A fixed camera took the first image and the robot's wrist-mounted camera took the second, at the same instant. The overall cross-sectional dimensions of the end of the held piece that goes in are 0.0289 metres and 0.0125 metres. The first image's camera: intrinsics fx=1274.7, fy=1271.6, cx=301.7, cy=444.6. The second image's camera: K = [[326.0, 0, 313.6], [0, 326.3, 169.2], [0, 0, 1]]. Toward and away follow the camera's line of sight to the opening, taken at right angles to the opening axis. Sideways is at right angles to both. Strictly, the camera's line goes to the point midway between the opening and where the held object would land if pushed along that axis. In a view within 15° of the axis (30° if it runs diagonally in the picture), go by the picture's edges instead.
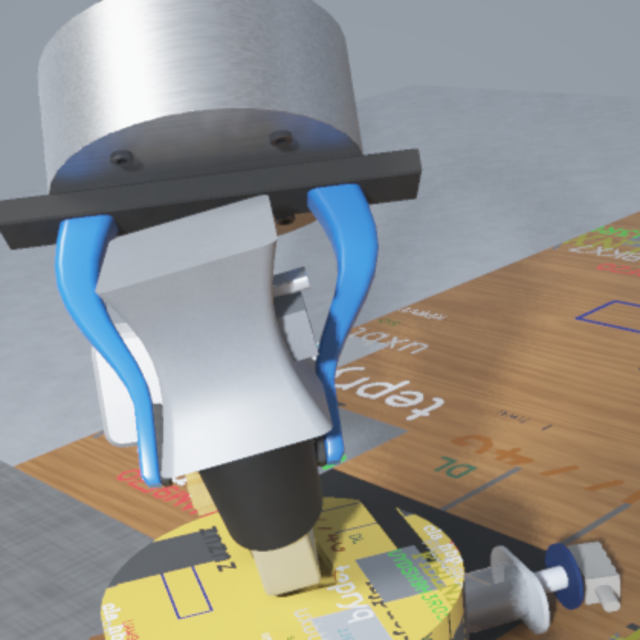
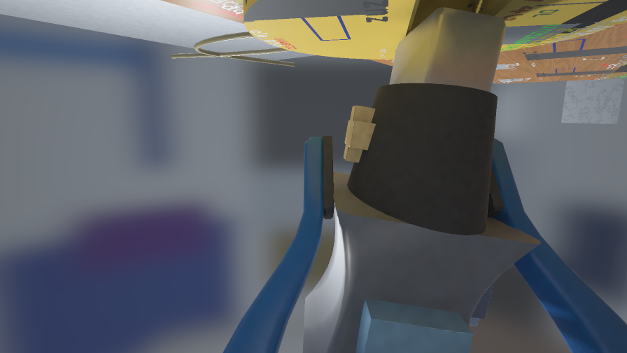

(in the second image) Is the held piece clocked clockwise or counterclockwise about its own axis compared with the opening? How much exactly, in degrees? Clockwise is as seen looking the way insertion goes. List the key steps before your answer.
Across its tip, its midline runs from [415, 28] to [469, 37]
Matched to the opening, that would run from [413, 29] to [471, 36]
So it's rolled about 12° clockwise
So: 12 deg clockwise
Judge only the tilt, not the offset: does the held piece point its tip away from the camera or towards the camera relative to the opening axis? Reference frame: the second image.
away
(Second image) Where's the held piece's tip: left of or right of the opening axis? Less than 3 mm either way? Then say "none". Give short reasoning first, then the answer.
Tip at [442, 33], opening at [449, 19]
Gap along the axis ≈ 1.7 mm
Pushed straight in, it lands at [442, 24]
Its miss has a component of 6.9 px left
Scale that way ≈ 5.22 px/mm
Offset = 6.9 / 5.22 = 1.3 mm
So: none
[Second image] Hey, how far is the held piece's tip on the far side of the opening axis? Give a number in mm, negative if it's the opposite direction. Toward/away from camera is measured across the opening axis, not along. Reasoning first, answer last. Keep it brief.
The second image: tip at [442, 33], opening at [449, 19]
The first image: tip at [290, 559], opening at [290, 558]
Let g be the gap along the axis, d the offset away from the second image's camera, and s the offset to the right in the second image
s ≈ -1.3 mm
In the second image it looks 2.4 mm out along the axis: 0.97 g + 0.24 d = 2.4
In the first image it looks -0.4 mm out along the axis: 0.87 g - 0.46 d + 0.17 s = -0.4
Solving: g = 1.6 mm, d = 3.5 mm
So: 3.5
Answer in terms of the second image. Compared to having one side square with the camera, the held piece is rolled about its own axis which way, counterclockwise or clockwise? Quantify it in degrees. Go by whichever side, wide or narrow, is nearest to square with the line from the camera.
18 deg clockwise
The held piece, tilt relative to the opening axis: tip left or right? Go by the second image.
right
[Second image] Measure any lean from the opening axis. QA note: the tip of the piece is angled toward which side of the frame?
Right
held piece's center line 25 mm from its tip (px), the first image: [259, 462]
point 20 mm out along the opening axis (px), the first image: [279, 479]
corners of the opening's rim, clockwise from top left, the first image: [245, 536], [301, 523], [339, 581], [278, 596]
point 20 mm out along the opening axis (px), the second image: [442, 120]
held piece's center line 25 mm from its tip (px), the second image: [417, 148]
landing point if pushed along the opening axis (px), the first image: [291, 565]
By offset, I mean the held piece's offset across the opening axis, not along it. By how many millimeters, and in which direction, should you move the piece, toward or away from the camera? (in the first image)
3.7 mm away from the camera
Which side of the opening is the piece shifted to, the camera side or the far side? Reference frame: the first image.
The camera side, 3.7 mm.
